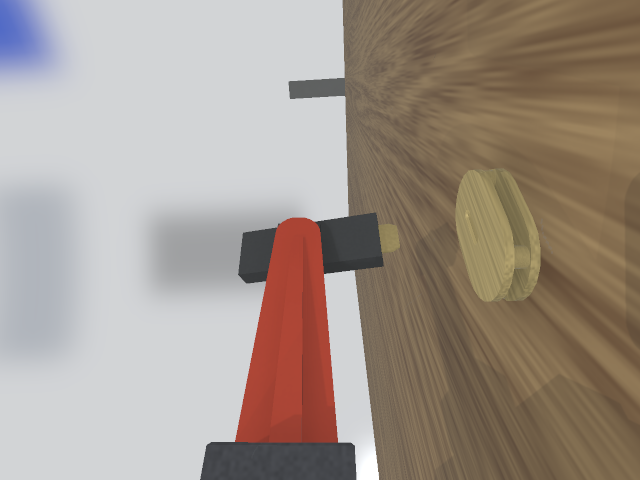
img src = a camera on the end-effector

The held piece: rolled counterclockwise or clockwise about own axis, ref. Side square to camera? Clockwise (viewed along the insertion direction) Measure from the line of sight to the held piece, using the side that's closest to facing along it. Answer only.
counterclockwise
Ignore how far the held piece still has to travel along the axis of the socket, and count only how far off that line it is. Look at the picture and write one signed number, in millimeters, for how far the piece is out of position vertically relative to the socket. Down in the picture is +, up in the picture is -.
+1.9 mm
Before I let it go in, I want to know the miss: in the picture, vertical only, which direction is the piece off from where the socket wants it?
Down
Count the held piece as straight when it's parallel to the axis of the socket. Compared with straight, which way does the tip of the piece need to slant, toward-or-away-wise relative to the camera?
Away from the camera
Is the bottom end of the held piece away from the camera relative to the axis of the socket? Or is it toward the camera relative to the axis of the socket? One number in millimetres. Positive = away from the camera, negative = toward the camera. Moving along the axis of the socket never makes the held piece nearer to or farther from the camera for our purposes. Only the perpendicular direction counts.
9.4
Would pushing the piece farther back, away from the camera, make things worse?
Yes
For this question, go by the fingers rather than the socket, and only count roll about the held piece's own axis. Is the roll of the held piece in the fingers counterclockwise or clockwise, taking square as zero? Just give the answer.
clockwise
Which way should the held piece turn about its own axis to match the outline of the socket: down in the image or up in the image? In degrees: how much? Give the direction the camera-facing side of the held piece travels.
5° up
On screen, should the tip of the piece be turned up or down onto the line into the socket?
down
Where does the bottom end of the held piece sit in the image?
[398, 236]
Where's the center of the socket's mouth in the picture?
[471, 226]
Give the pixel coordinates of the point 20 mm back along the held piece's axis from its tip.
[329, 245]
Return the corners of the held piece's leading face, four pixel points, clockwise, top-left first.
[396, 225], [400, 245], [400, 248], [396, 227]
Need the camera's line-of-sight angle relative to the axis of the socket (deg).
70
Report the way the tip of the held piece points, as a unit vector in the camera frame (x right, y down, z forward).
[0.97, -0.14, -0.18]
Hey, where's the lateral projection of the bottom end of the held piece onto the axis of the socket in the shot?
[404, 229]
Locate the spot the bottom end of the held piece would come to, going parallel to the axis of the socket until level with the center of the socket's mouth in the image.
[459, 234]
